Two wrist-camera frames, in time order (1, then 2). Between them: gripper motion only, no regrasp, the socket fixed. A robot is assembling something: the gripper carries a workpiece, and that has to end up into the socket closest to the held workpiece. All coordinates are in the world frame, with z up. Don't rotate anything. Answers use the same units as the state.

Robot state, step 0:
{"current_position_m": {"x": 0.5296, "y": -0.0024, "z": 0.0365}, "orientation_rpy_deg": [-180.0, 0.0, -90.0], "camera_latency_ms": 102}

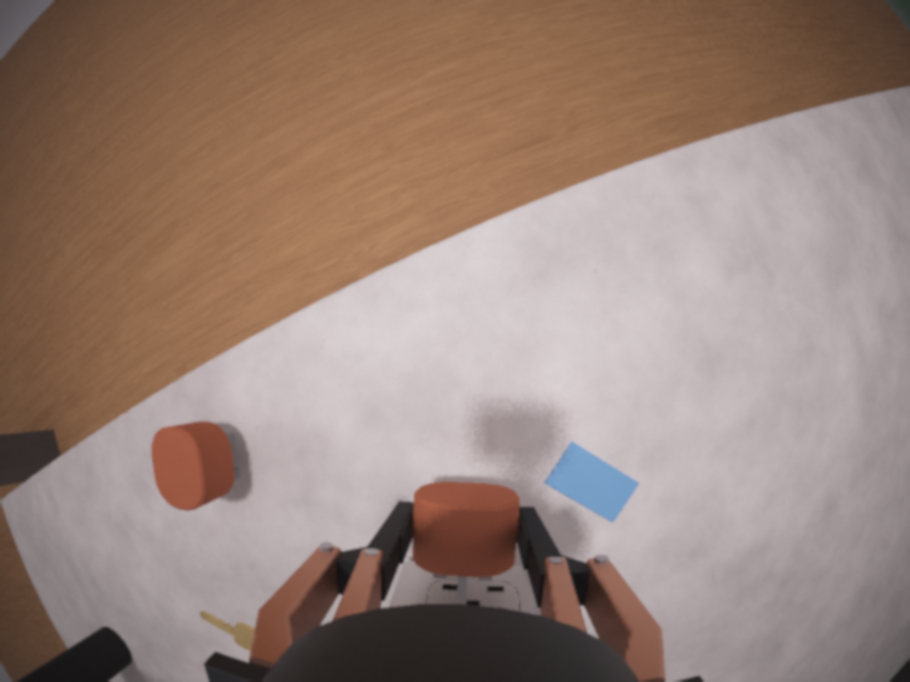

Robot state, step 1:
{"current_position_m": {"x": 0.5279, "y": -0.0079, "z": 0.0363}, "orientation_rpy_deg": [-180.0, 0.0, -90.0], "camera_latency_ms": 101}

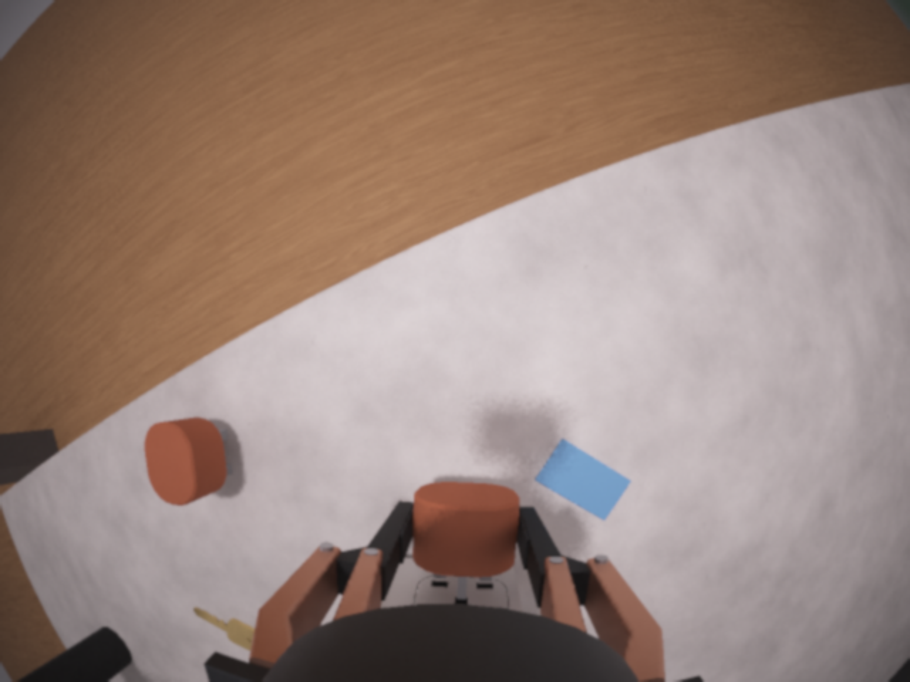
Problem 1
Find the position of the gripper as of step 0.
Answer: {"x": 0.5296, "y": -0.0024, "z": 0.0365}
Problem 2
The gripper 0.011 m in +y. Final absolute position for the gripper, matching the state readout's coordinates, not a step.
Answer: {"x": 0.5279, "y": 0.0031, "z": 0.0363}
